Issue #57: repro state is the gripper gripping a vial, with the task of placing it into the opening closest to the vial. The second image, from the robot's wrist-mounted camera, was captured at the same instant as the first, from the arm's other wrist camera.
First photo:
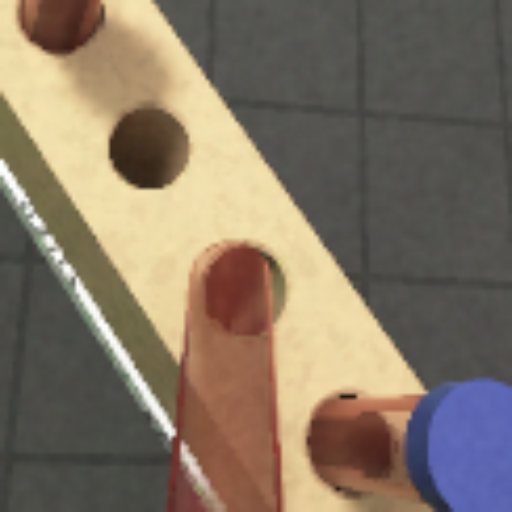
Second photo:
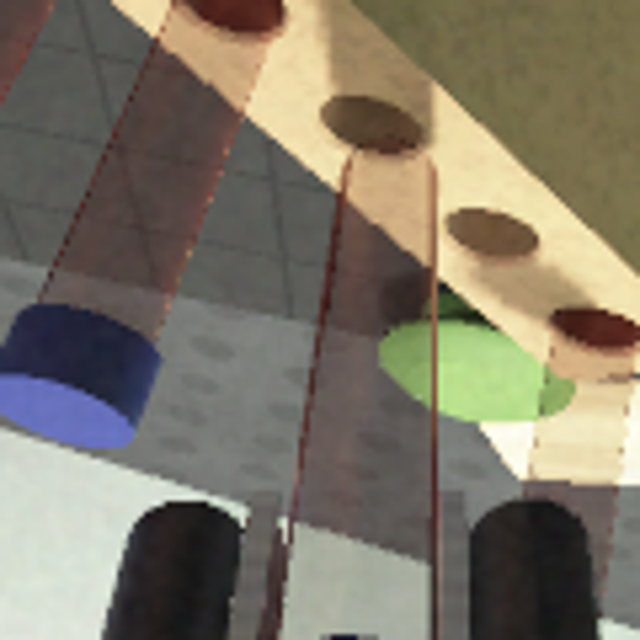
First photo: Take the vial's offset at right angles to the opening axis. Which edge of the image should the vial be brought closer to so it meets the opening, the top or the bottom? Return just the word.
bottom

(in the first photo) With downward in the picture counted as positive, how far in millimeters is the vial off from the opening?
-1 mm

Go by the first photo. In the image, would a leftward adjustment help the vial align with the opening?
No

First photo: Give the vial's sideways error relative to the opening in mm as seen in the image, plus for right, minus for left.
-4 mm

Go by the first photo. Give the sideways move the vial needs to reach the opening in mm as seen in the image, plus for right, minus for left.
+4 mm

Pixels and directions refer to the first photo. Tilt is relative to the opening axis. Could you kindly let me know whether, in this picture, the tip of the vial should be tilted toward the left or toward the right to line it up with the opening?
The tip should be tilted toward the left.

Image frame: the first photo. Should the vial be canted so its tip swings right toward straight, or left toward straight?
Left

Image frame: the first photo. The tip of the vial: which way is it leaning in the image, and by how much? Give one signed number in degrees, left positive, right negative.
-11°

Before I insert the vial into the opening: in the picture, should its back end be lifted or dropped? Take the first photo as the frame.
Lifted

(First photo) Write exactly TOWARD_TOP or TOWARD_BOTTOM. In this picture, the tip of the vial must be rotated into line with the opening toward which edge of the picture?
TOWARD_BOTTOM

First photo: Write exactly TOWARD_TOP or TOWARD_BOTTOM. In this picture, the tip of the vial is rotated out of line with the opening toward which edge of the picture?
TOWARD_TOP
